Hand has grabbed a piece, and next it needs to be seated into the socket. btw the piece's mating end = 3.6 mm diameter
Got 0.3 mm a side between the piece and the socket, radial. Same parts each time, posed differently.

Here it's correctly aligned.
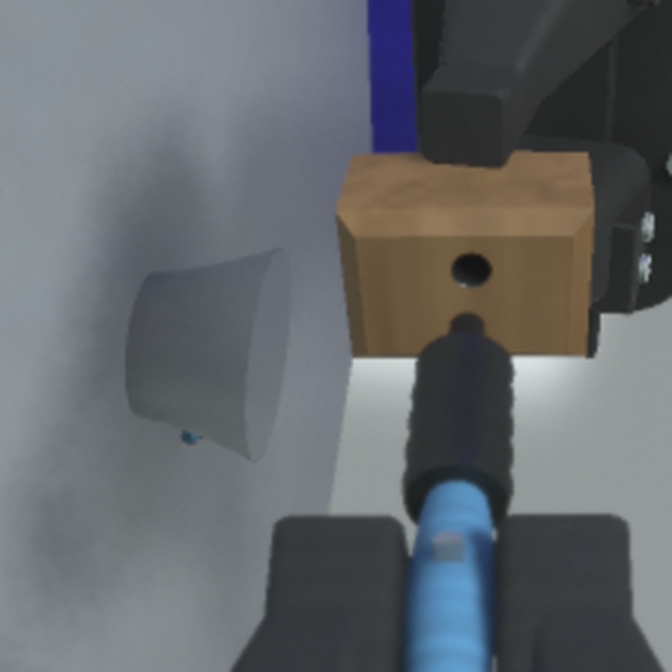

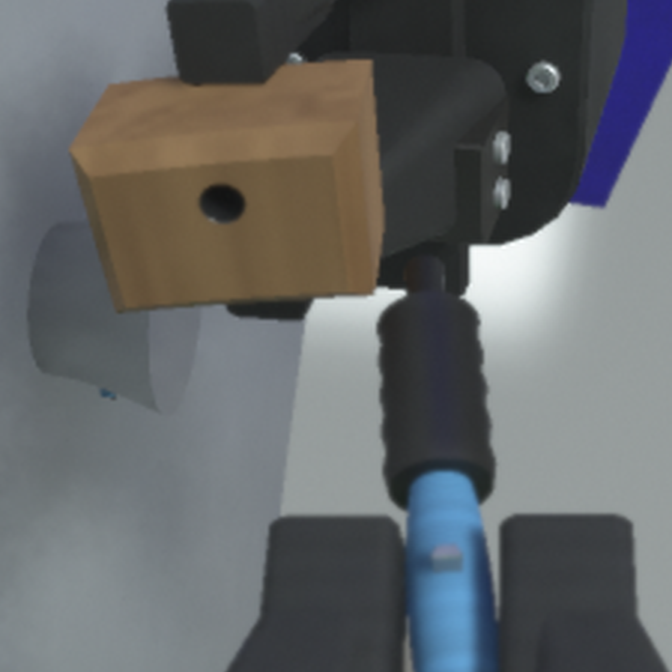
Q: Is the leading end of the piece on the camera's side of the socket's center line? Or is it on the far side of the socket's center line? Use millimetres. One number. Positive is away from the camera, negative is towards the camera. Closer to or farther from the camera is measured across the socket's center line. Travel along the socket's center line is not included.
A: 2.8

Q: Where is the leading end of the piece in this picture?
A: (424, 267)

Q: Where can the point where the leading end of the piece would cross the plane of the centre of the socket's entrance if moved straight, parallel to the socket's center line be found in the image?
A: (424, 265)
